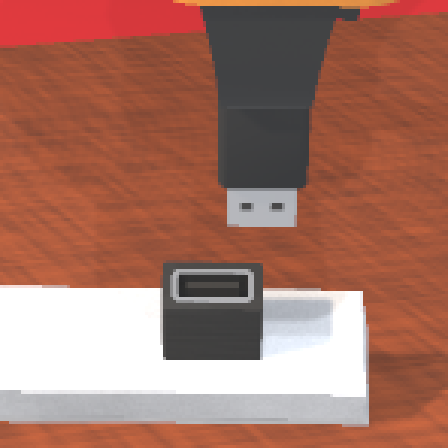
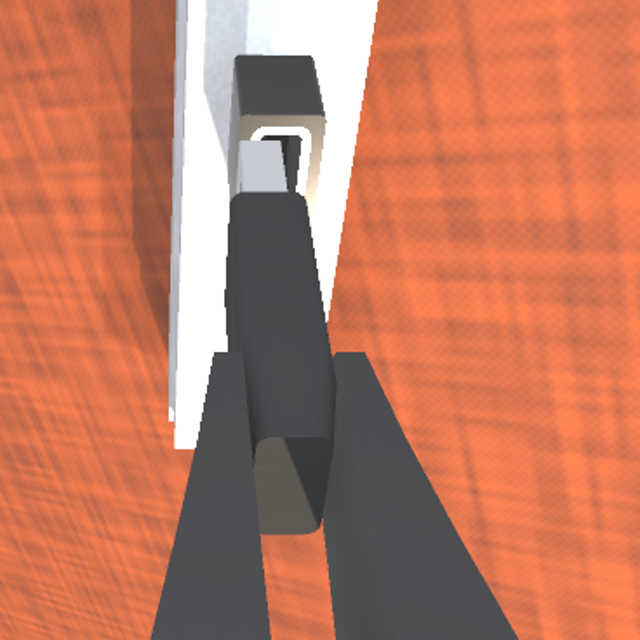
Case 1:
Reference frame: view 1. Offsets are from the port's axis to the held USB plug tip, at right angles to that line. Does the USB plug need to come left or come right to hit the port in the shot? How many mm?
Left, 8 mm

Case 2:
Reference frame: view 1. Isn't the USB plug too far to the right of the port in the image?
Yes

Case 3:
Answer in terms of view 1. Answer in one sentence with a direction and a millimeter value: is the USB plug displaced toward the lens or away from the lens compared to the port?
It is displaced 4 mm away from the lens.
